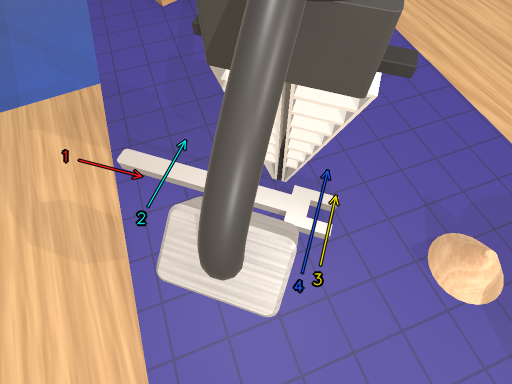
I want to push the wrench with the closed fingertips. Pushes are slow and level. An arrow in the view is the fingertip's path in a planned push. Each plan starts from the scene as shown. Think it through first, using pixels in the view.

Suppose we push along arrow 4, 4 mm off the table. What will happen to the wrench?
Center of mass: [231, 189]
Path: [302, 272] to [327, 170]
Looking along the push, its line passes 62 mm right of the center of mass.
Pushing on the right turns it counterclockwise.
Answer: It slides, and turns counterclockwise by about 35° (seen from above).

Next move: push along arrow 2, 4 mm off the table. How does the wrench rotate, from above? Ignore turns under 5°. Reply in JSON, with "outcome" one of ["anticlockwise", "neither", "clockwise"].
Center of mass: [231, 189]
Path: [148, 206] to [185, 140]
Looking along the push, its line passes 49 mm left of the center of mass.
Pushing on the left turns it clockwise.
Answer: {"outcome": "clockwise"}
